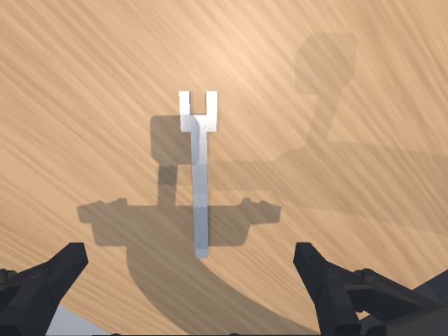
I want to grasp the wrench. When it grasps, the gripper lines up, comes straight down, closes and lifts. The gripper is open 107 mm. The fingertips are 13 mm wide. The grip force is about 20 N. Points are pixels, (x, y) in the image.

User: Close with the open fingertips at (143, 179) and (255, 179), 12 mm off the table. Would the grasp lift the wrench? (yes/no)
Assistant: no
